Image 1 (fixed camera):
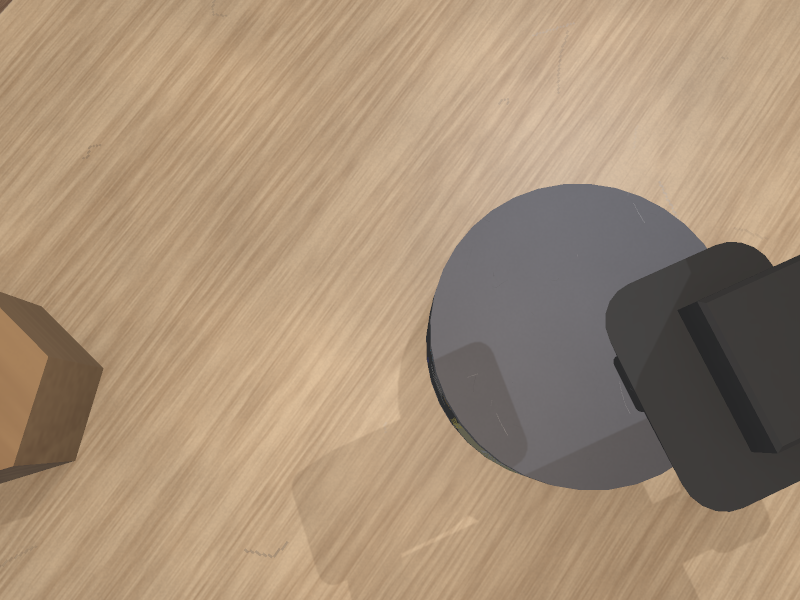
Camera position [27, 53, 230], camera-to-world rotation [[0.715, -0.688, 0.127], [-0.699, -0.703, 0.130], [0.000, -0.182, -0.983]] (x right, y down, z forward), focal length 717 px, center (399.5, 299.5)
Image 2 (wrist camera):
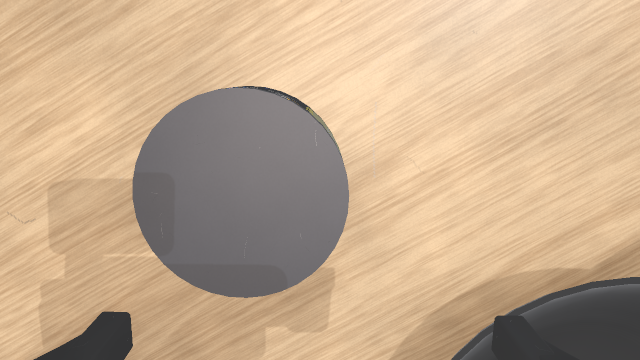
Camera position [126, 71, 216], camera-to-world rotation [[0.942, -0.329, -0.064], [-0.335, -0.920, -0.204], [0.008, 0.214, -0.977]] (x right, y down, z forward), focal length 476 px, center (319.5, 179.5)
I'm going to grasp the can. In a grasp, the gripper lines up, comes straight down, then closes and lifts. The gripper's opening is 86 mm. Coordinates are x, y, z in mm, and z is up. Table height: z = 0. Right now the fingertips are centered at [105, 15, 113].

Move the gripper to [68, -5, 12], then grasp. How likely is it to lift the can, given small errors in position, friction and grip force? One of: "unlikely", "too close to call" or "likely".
unlikely
